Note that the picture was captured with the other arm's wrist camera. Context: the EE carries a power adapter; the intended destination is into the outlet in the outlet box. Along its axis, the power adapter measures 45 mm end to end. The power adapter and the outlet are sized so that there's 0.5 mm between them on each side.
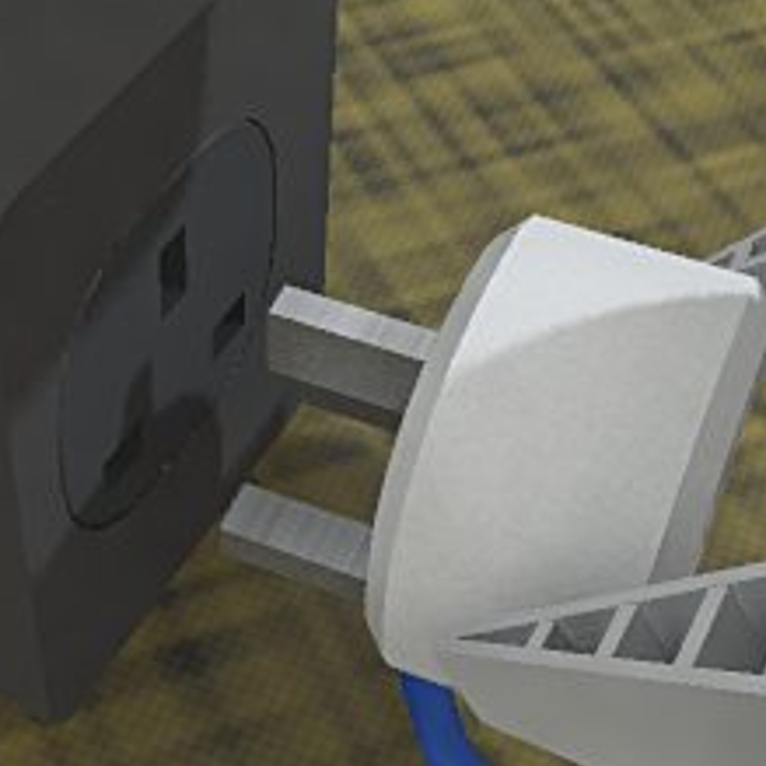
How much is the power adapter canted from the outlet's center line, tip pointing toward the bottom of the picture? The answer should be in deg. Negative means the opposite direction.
3
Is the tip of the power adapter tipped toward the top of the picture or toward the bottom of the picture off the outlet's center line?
down
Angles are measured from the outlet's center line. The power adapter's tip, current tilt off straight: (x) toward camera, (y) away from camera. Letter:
x
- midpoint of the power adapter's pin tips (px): [272, 378]
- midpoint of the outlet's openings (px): [175, 326]
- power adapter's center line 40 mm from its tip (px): [661, 505]
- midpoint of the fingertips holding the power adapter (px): [561, 495]
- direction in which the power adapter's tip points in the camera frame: [-0.91, -0.31, 0.28]
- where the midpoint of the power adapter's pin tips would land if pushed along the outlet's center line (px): [168, 337]
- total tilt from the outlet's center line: 5°
